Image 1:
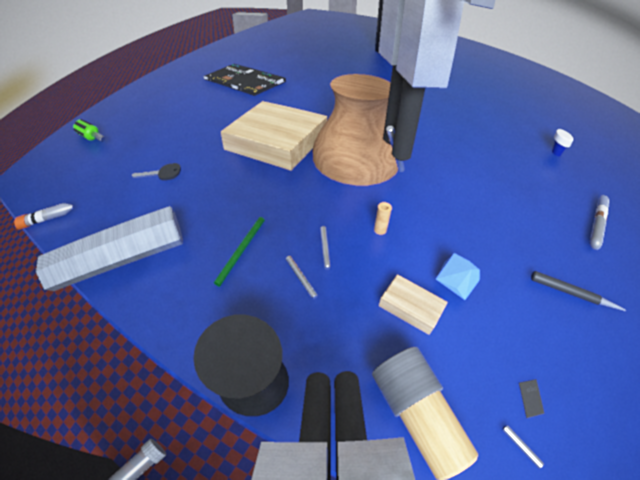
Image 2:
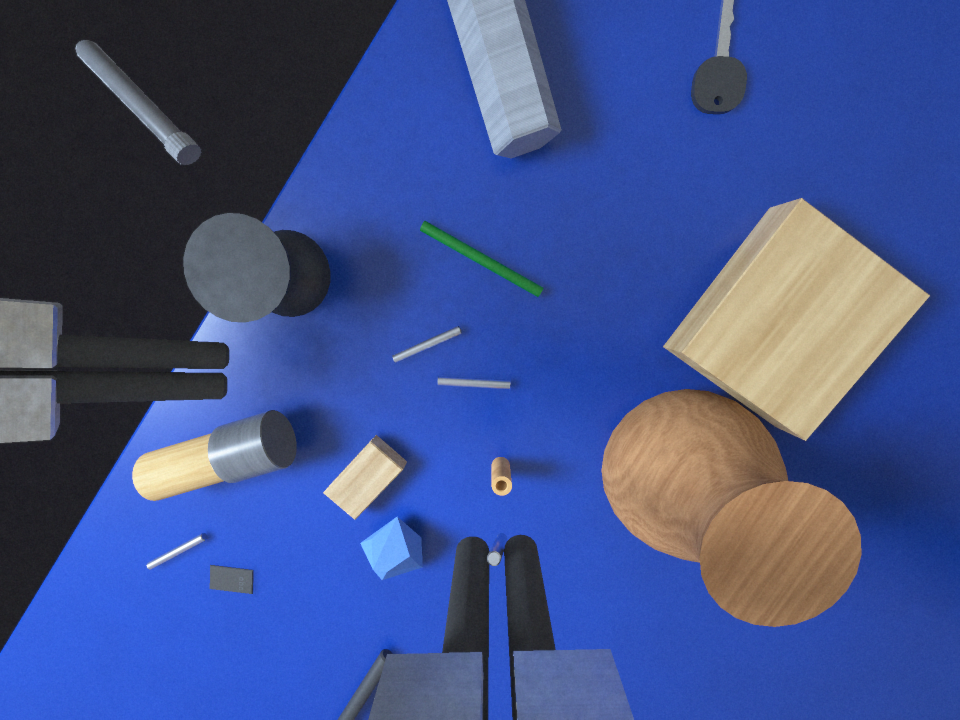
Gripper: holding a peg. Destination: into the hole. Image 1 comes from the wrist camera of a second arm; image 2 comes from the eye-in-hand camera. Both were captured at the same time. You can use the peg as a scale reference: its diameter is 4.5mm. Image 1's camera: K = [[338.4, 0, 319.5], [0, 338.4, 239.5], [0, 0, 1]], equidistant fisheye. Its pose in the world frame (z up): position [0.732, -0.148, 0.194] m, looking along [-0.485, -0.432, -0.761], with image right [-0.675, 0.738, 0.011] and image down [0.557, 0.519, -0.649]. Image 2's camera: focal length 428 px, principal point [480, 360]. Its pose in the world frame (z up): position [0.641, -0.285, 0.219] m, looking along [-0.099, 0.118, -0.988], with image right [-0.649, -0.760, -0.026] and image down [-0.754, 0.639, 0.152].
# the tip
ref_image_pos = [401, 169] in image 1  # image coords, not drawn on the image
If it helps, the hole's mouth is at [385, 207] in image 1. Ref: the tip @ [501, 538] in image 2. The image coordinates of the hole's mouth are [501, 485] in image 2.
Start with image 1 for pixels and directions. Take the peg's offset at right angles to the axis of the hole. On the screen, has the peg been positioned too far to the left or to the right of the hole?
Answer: It has been positioned too far to the right.

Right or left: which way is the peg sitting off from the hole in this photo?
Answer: right

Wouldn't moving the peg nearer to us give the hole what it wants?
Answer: Yes

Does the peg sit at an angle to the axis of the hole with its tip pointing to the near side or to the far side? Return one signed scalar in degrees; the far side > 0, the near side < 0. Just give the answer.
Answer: 14

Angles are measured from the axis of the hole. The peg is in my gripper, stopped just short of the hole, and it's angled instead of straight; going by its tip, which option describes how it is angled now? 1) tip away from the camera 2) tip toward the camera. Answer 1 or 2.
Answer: 1

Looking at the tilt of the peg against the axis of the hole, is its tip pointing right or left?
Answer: Right
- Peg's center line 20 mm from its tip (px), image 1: [395, 148]
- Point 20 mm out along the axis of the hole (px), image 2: [502, 506]
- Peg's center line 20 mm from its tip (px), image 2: [498, 548]
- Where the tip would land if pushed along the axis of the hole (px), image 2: [500, 498]
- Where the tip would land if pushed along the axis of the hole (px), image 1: [393, 207]

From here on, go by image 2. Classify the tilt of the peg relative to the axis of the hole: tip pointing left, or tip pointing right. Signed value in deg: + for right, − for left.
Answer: 4

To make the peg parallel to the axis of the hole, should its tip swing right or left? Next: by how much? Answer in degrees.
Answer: 4 degrees left

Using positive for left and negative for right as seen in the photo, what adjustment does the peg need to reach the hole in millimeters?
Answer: -1.1 mm

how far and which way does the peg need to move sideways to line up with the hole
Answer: 1.1 mm right
